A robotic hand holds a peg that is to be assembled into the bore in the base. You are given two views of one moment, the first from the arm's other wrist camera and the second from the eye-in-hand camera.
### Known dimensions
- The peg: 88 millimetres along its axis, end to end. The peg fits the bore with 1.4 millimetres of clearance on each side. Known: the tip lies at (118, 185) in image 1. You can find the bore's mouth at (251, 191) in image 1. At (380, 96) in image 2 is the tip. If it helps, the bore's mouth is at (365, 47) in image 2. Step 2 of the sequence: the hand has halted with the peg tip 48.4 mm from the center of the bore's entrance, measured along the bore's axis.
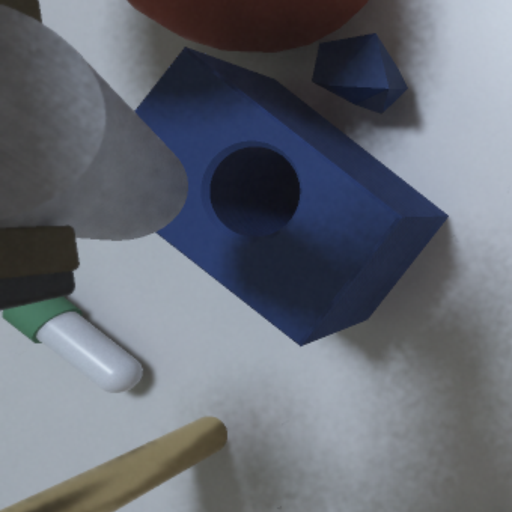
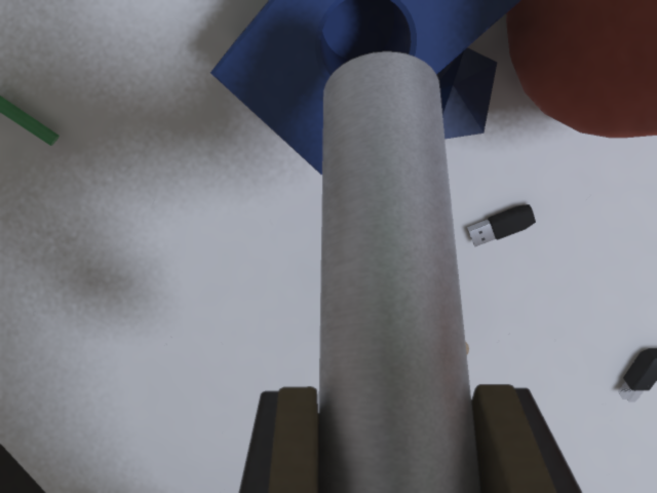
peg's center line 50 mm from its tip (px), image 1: (54, 156)
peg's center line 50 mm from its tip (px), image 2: (389, 310)
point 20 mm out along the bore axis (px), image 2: (371, 63)
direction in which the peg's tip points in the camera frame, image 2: [0.01, -0.94, 0.35]
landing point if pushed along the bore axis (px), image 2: (365, 47)
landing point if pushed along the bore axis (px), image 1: (252, 191)

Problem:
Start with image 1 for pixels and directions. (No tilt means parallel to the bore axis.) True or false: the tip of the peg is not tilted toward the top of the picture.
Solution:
True

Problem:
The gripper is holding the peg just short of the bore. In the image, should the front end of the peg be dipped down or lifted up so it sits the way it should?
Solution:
up

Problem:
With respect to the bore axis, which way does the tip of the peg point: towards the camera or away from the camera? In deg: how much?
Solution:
away, 32°

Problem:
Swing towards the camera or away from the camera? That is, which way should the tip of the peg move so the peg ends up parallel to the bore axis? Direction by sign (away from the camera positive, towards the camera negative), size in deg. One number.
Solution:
-32

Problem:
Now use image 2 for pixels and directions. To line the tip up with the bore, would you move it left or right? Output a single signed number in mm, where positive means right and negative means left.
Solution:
0
